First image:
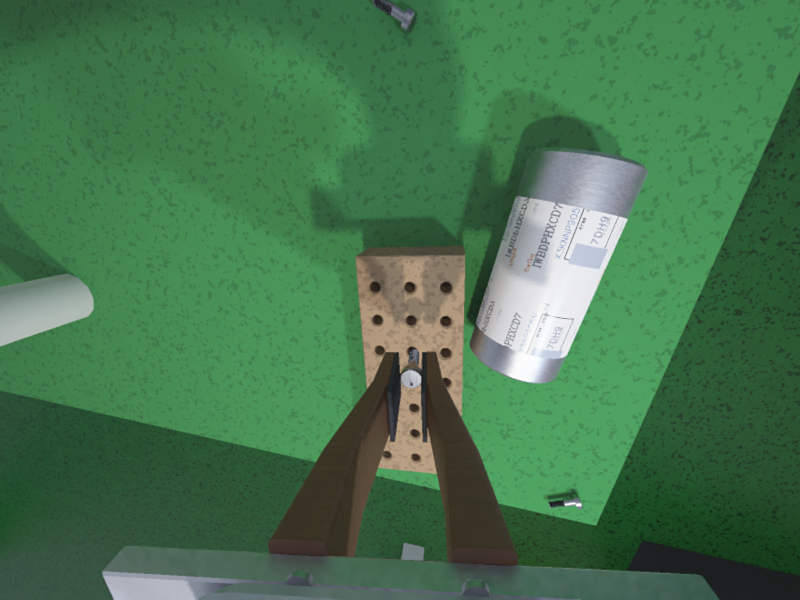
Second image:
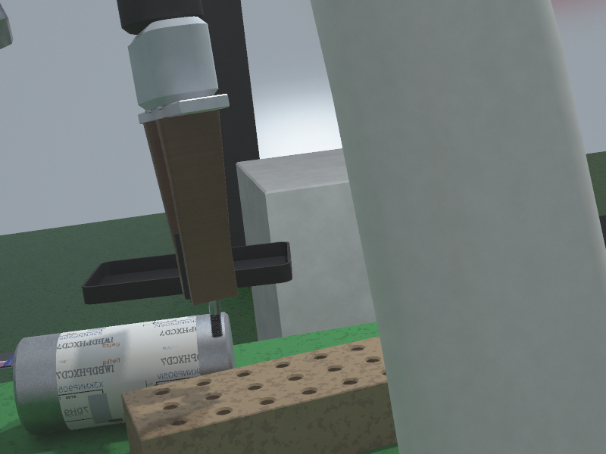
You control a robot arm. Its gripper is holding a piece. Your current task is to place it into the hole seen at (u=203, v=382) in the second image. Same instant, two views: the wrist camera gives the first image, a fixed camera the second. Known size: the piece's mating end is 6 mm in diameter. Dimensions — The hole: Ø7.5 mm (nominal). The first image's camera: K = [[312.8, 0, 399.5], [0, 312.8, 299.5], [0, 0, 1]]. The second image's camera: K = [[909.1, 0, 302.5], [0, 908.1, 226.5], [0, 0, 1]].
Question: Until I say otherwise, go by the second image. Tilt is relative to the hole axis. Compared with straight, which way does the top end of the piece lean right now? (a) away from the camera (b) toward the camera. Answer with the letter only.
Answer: a
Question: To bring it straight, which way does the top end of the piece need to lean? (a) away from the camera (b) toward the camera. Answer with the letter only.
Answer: b
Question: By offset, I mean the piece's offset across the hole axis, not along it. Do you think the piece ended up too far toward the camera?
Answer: Yes
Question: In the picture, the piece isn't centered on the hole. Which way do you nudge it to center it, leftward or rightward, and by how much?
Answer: Leftward, 10.8 mm
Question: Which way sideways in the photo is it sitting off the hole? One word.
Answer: right
